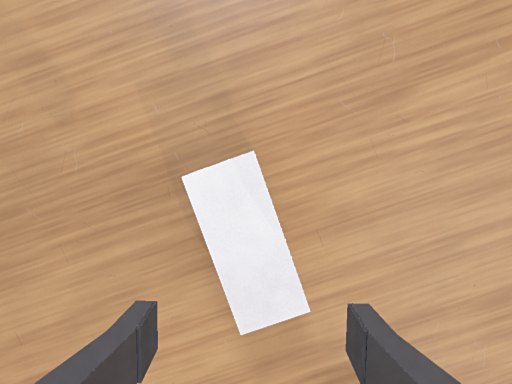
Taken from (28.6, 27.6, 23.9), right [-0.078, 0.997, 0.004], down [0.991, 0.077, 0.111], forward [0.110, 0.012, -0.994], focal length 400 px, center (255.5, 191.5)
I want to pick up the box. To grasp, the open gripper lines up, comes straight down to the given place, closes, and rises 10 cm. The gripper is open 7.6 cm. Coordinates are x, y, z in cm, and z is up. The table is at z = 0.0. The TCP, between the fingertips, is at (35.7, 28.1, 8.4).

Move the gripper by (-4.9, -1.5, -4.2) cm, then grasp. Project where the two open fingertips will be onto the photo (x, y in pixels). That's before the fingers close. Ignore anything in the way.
(153, 190) and (306, 192)

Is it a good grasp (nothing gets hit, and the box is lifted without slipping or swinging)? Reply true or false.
true

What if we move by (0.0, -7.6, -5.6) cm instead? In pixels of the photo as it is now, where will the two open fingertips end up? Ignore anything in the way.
(42, 269) and (183, 270)

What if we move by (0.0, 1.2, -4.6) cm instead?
(202, 287) and (349, 289)

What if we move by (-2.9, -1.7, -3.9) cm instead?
(145, 230) and (299, 232)
